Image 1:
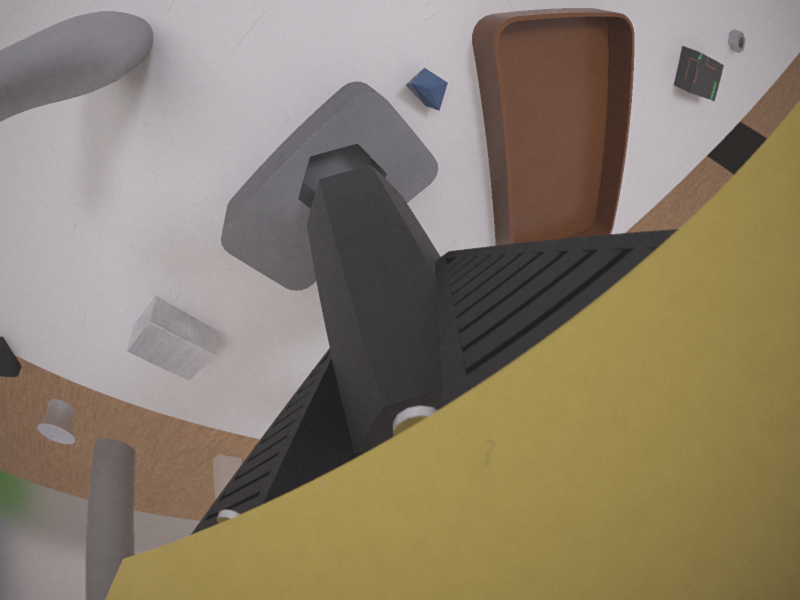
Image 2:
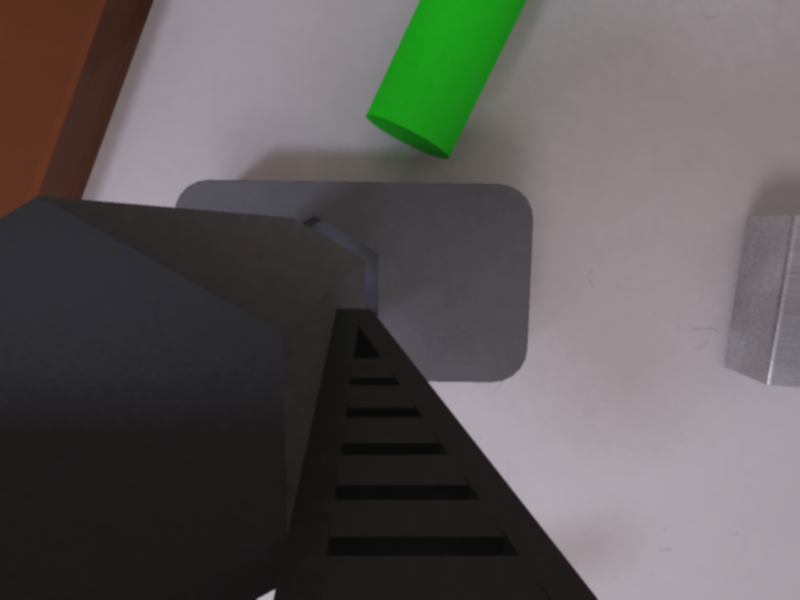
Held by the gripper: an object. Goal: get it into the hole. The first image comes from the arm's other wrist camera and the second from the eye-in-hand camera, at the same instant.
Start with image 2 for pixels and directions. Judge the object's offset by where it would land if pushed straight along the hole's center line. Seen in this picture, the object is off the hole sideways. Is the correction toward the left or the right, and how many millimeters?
Toward the right, 1.2 mm
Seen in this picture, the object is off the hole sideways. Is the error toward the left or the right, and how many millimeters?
Toward the left, 1.2 mm
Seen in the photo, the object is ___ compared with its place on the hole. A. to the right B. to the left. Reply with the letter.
B
